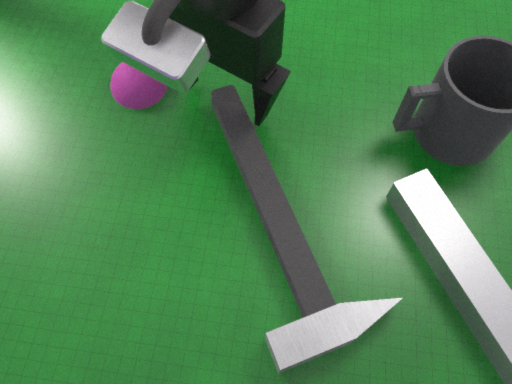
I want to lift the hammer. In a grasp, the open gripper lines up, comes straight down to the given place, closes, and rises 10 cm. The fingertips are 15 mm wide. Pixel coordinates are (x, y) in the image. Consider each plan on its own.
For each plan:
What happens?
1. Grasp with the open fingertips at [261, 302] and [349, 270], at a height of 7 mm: It's held firmly, and lifts cleanly.
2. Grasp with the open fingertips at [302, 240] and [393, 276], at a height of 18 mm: A finger hits the hammer on the way in.
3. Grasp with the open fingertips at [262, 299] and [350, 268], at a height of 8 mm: It's held firmly, and lifts cleanly.
